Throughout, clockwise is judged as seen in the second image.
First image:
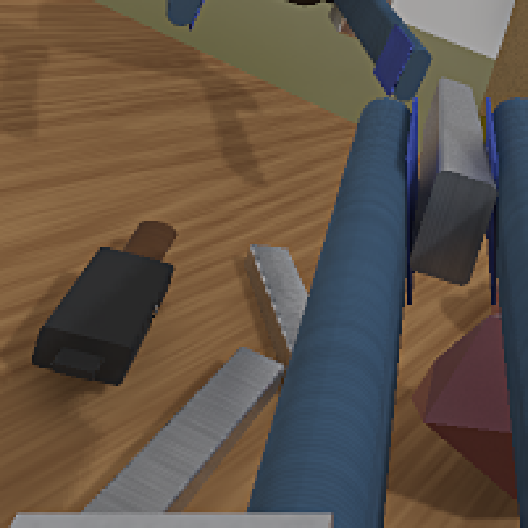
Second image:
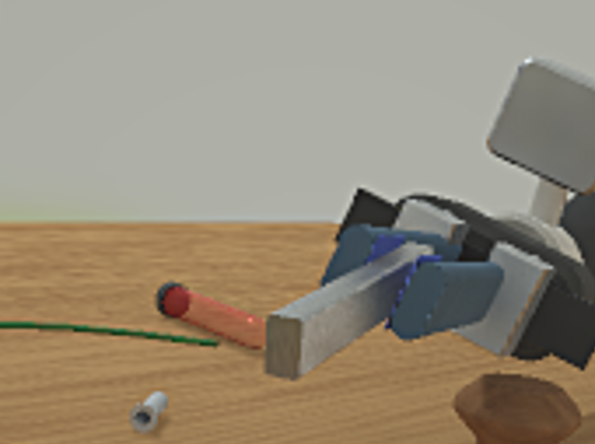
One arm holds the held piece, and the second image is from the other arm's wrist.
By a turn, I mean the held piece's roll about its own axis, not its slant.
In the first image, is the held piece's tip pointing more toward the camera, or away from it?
Away
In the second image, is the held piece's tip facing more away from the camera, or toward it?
Toward
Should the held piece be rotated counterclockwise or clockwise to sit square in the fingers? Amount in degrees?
17.9 degrees clockwise
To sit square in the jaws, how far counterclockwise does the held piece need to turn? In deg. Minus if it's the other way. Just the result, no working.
-17.9
